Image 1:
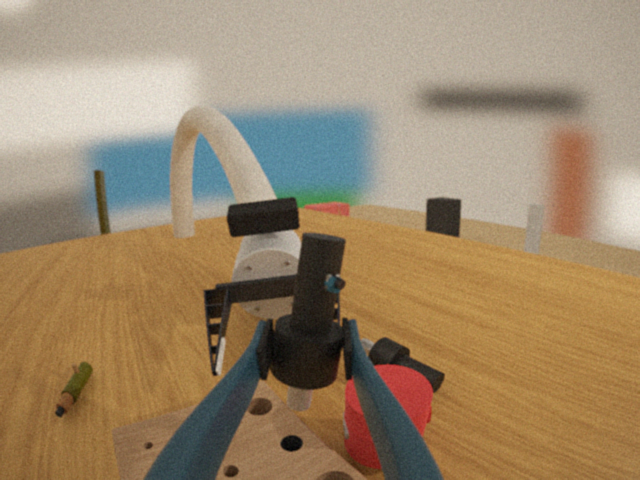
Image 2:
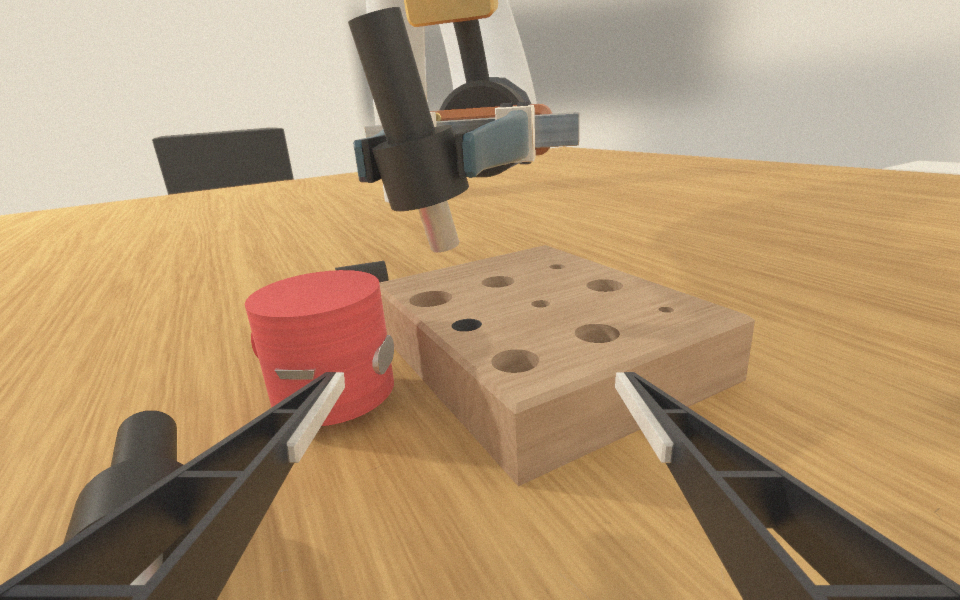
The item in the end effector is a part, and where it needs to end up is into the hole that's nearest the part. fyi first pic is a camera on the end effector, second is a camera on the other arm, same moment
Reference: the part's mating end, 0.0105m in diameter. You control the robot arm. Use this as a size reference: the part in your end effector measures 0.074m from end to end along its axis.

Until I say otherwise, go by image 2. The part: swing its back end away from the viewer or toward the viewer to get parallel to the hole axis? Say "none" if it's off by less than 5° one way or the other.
none
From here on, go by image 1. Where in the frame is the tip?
(298, 404)
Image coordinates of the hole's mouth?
(291, 443)
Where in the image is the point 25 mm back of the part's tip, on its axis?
(305, 357)
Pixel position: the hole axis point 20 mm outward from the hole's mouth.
(287, 417)
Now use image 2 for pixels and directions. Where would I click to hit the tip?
(445, 246)
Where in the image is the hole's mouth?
(466, 324)
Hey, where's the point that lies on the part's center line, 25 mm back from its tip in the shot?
(424, 178)
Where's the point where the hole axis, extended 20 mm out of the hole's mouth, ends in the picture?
(462, 274)
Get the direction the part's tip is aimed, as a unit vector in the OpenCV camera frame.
[0.25, 0.87, 0.42]
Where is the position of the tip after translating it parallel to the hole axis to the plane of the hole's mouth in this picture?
(452, 323)
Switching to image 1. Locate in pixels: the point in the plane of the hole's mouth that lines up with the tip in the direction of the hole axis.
(302, 445)
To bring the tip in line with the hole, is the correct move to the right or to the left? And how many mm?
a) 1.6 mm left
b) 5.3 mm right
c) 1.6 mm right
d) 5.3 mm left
d
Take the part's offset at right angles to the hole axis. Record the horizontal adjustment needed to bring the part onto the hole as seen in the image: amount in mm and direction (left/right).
5.3 mm left
